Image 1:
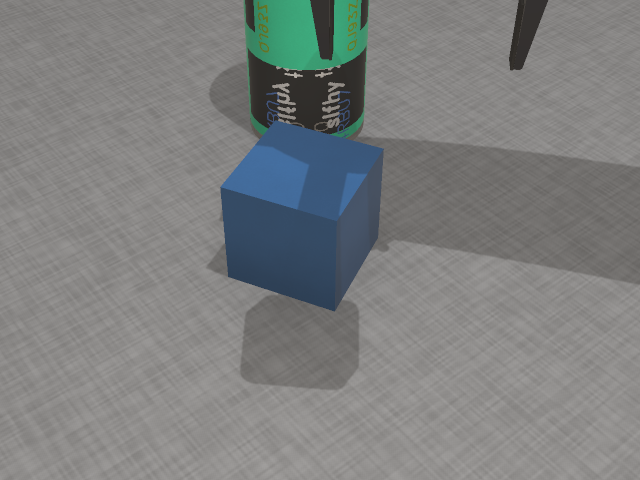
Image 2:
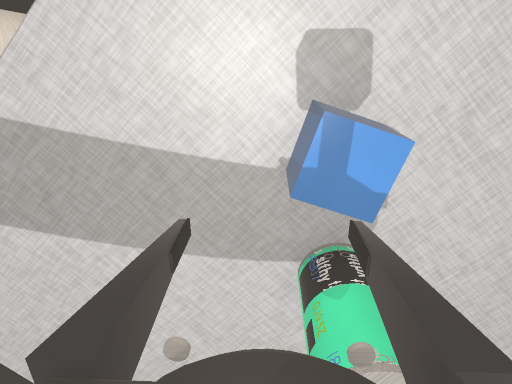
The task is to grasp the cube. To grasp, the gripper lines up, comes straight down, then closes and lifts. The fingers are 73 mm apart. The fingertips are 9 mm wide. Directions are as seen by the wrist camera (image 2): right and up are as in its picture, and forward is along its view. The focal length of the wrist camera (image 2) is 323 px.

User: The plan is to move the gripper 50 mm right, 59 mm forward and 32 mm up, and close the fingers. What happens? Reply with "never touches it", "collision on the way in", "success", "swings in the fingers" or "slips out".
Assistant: success

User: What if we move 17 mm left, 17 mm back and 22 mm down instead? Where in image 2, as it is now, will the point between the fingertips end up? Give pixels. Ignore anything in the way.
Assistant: (228, 285)

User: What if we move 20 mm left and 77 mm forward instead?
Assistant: (235, 215)

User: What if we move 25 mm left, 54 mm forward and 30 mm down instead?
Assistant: (226, 265)

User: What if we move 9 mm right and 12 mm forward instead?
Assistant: (286, 224)

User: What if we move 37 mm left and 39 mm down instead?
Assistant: (189, 310)

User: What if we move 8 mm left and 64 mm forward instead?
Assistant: (252, 216)

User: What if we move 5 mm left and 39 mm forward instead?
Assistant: (257, 220)
